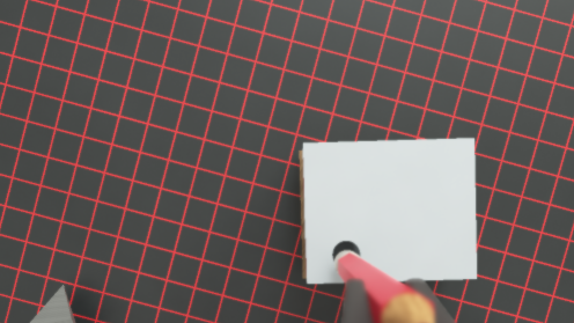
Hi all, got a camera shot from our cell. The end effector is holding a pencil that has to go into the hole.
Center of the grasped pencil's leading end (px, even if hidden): [346, 263]
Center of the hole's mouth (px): [346, 254]
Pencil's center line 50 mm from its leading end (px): [360, 275]
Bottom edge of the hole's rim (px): [346, 268]
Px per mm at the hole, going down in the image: 2.7
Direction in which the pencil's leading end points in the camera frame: [0.00, -0.04, 1.00]
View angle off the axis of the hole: 5.3°
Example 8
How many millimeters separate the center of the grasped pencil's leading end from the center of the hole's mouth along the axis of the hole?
Hard to tell from nearly end-on: roughly 0 to 23 mm. A look from the side would help.
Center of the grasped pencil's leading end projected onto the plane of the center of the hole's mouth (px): [346, 262]
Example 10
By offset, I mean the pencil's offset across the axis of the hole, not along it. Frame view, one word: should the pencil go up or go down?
up
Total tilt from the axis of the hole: 0.0°
